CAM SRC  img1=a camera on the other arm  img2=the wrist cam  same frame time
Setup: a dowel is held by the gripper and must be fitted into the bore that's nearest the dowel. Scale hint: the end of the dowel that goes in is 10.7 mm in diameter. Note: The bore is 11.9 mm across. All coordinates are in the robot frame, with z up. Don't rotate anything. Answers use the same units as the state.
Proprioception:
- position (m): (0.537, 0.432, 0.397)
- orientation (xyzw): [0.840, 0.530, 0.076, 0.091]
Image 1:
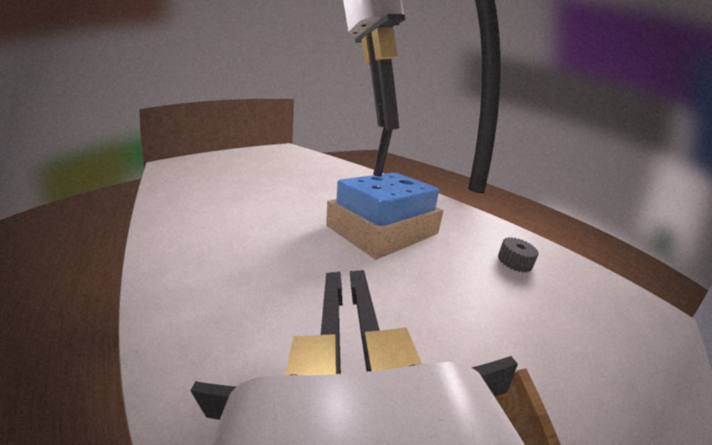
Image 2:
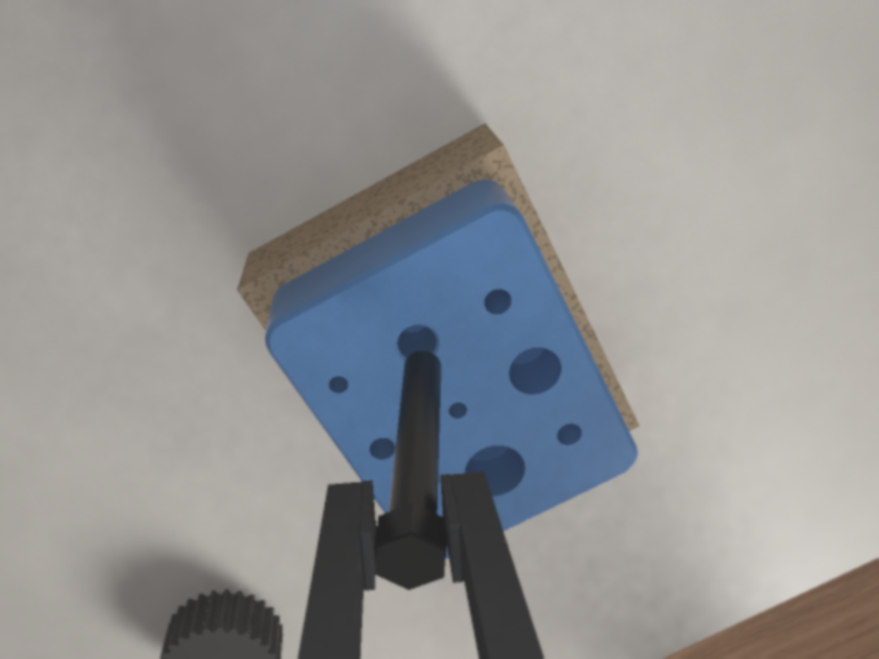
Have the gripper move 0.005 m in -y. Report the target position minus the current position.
(0.000, -0.005, 0.000)
